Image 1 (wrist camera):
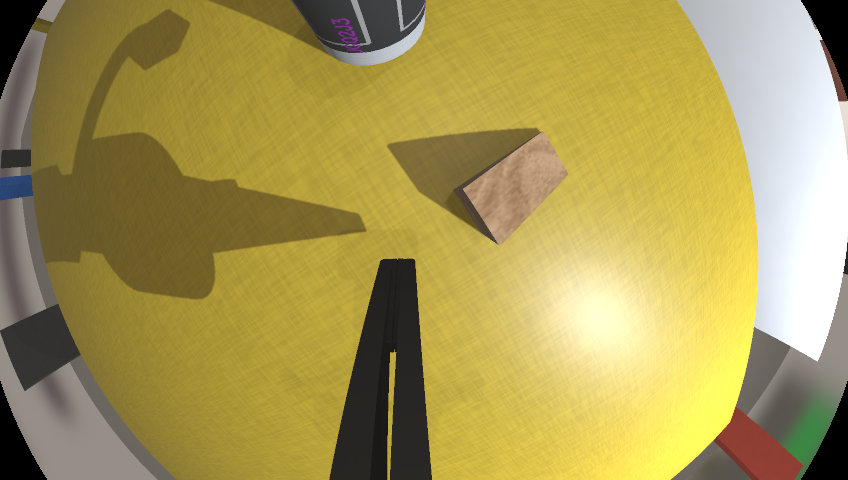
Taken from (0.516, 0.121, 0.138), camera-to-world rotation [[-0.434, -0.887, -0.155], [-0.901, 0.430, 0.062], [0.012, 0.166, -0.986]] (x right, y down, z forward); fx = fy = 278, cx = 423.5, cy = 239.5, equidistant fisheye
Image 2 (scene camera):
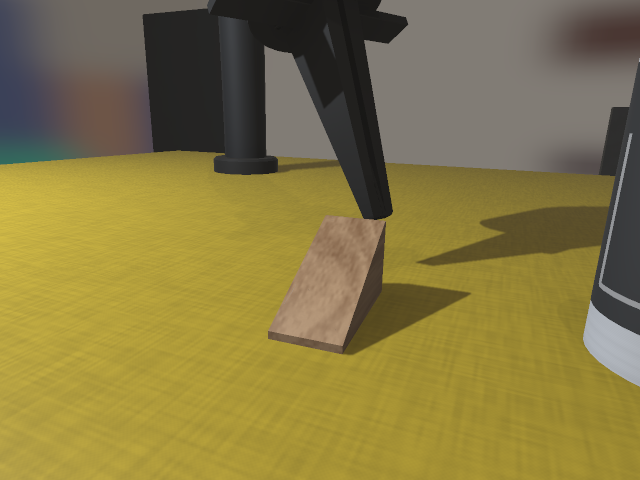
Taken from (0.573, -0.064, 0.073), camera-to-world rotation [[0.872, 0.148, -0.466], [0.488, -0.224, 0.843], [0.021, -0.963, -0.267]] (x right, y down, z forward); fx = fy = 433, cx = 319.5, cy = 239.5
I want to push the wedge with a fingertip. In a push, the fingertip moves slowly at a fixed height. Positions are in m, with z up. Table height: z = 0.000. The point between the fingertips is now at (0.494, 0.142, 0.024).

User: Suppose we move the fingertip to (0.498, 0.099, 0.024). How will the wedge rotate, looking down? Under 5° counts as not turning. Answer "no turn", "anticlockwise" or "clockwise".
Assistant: no turn
